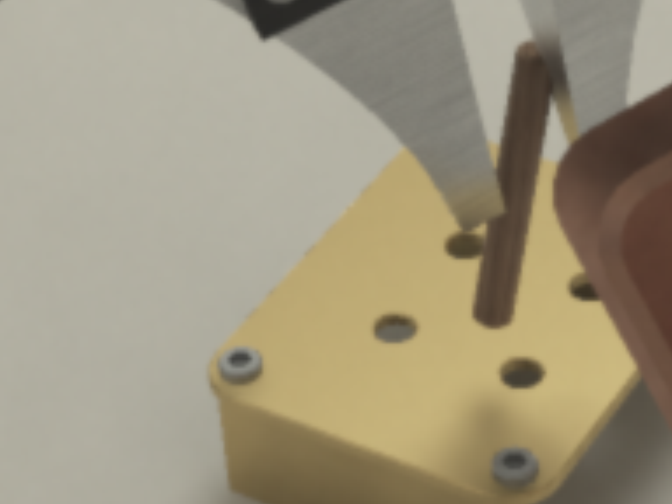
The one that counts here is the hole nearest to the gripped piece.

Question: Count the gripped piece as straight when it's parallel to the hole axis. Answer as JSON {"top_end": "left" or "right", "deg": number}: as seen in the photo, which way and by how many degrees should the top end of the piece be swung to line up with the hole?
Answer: {"top_end": "left", "deg": 11}
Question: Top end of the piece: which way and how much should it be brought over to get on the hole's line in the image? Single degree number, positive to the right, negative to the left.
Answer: -11°
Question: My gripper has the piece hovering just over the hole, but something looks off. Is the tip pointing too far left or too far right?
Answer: Too far left.
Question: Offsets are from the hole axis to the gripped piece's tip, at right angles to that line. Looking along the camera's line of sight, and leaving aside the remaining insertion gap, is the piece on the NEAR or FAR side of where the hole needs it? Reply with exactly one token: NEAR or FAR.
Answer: NEAR
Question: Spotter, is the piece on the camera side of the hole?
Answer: Yes
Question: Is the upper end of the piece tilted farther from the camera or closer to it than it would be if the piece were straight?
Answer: farther
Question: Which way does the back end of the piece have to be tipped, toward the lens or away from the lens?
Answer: Toward the lens
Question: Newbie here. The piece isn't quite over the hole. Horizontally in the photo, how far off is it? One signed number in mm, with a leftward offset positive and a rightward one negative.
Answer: +3.7 mm
